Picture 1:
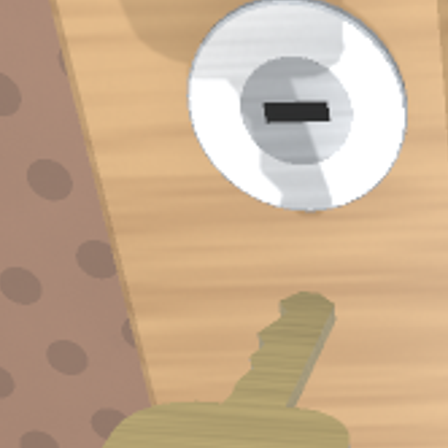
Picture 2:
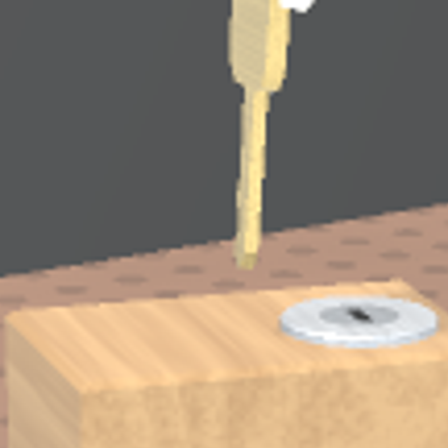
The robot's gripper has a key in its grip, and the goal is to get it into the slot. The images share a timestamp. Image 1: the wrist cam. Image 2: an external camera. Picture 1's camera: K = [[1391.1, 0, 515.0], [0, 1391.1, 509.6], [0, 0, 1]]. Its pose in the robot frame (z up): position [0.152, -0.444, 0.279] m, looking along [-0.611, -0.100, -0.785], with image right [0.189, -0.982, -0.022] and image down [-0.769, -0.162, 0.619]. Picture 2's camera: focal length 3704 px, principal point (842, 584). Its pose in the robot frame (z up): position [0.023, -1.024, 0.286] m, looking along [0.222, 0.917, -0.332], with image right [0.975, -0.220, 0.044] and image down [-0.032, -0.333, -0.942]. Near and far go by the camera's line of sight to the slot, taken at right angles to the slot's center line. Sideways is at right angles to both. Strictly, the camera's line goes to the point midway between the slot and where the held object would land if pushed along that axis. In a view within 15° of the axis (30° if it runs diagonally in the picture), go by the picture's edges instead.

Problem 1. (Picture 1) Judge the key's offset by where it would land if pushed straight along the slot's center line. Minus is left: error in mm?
8.2 mm
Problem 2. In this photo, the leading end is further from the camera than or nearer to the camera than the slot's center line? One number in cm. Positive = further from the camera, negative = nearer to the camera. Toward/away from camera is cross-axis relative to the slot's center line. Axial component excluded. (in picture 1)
1.80
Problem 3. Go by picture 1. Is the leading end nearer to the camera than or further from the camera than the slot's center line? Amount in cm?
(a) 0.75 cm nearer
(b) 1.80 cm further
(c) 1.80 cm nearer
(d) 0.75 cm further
b
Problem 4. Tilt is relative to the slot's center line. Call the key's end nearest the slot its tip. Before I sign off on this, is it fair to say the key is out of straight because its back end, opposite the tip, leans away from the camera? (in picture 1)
No
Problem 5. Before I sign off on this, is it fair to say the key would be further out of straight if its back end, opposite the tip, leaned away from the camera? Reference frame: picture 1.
No
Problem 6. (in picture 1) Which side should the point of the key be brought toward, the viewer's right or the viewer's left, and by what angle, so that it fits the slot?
The viewer's left, 6°
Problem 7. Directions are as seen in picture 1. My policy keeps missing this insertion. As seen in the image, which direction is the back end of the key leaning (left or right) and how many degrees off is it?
Left, 6 degrees
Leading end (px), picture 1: (310, 300)
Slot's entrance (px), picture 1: (296, 112)
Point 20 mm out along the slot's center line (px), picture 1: (269, 185)
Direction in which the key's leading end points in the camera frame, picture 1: [0.09, -0.54, 0.83]
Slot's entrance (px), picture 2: (359, 315)
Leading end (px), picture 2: (244, 267)
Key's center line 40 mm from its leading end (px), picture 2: (259, 20)
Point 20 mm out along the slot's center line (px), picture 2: (359, 198)
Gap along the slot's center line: 0.98 cm
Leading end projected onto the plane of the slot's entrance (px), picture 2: (245, 325)
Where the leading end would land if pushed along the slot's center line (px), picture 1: (320, 261)
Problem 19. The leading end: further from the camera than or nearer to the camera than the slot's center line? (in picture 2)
Nearer
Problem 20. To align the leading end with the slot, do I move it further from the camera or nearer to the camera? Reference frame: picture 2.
Further
